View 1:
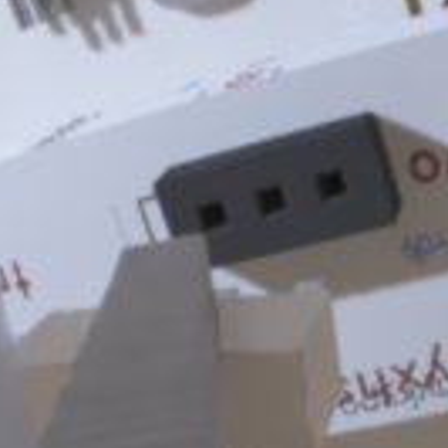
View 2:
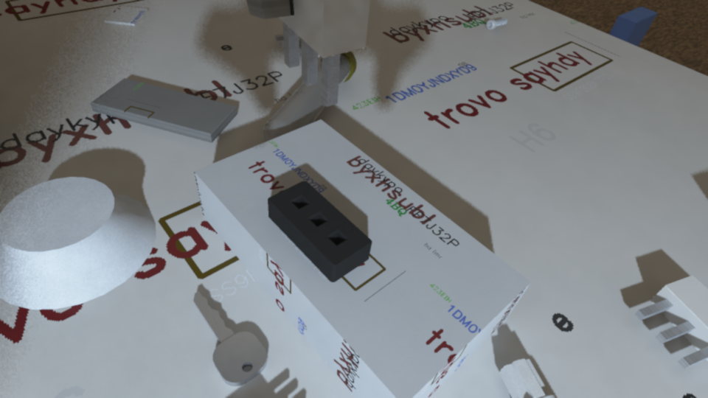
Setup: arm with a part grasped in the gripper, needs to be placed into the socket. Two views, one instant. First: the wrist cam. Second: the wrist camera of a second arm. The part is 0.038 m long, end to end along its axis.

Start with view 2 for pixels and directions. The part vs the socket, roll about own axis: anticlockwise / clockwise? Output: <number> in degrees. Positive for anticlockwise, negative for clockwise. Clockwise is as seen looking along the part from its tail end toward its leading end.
-9.0
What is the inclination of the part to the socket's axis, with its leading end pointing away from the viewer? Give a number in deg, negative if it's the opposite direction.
1.5
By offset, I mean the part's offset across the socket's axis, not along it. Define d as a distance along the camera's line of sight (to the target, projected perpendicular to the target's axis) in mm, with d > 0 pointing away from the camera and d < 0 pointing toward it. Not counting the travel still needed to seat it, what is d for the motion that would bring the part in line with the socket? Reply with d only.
-3
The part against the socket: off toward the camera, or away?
away
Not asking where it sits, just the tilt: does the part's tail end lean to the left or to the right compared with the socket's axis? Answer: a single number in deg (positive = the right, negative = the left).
-1.5
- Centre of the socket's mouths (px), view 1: (272,202)
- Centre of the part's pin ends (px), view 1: (228,299)
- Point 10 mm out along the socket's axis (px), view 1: (262,218)
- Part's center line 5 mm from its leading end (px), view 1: (220,312)
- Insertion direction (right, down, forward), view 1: [0.26, -0.41, 0.88]
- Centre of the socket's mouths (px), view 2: (318,219)
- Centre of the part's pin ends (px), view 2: (309,82)
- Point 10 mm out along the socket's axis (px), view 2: (319,201)
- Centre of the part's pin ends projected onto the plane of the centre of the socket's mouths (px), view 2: (305,212)
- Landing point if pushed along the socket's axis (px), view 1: (299,184)
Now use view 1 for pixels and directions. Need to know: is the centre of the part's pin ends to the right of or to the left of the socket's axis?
Right
